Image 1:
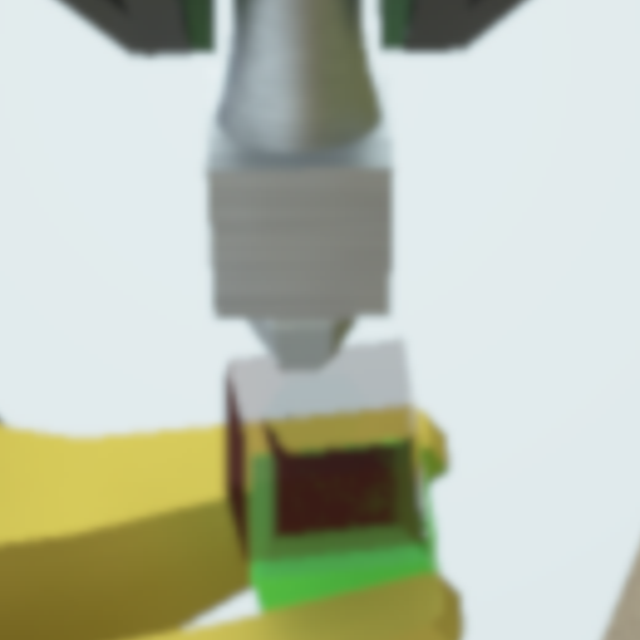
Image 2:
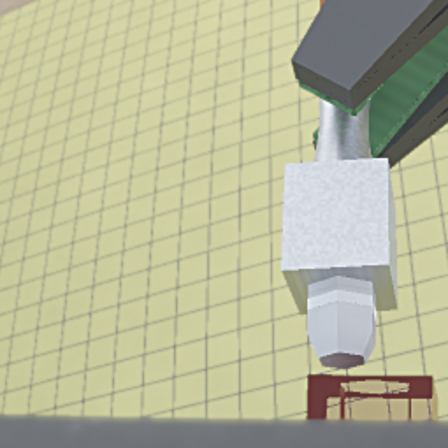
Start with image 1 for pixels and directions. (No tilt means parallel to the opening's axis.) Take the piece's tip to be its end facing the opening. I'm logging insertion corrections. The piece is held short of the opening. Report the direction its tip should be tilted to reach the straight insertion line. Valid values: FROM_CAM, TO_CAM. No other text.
FROM_CAM

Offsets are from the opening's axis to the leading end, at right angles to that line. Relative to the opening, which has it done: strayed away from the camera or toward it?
away

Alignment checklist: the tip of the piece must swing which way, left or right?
right

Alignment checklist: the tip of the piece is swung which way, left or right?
left
